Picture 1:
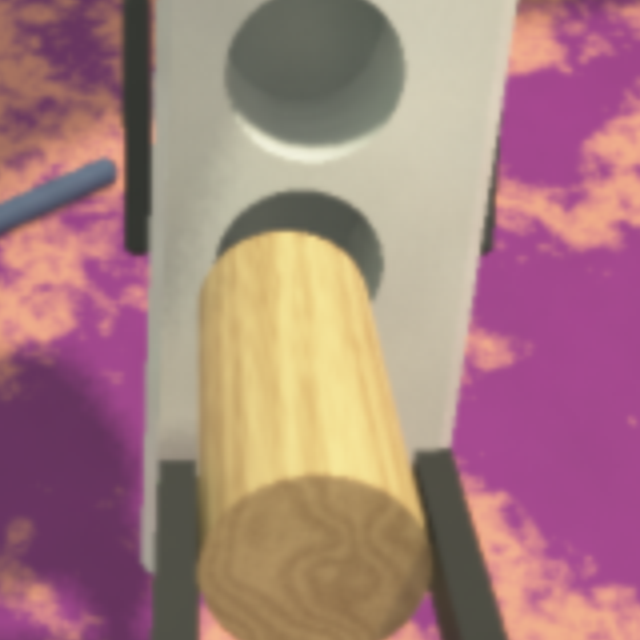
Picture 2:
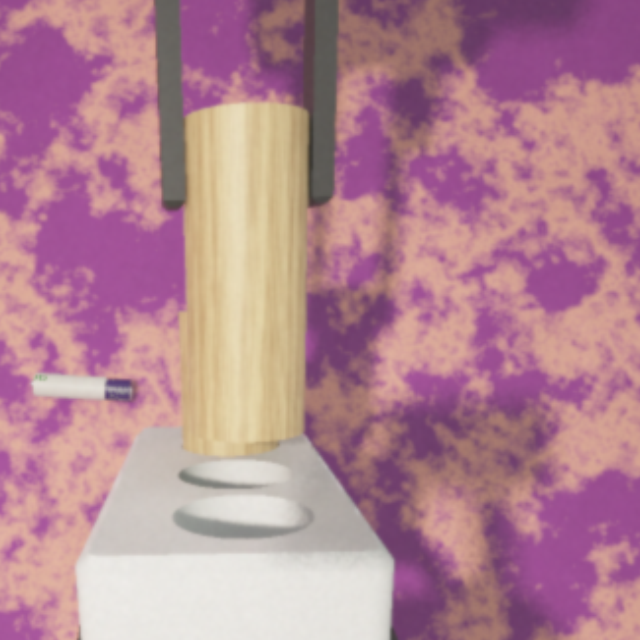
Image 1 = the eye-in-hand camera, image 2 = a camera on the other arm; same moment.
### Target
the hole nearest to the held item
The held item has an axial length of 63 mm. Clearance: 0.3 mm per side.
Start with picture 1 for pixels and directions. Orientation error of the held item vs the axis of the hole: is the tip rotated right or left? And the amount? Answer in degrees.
0.0°
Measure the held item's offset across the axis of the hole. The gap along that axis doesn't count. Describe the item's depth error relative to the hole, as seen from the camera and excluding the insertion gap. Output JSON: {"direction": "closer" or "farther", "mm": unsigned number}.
{"direction": "farther", "mm": 2.1}
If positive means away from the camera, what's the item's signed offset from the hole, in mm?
+2.1 mm
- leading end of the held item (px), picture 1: (282, 310)
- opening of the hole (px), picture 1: (298, 268)
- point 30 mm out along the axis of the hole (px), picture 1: (313, 363)
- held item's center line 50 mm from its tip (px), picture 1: (306, 503)
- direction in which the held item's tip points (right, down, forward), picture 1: [0.00, -0.48, 0.88]
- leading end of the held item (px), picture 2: (246, 430)
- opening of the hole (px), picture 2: (235, 473)
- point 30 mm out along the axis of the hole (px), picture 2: (233, 337)
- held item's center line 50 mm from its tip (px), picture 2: (245, 190)
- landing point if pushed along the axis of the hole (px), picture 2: (247, 470)
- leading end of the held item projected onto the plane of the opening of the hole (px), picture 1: (279, 283)
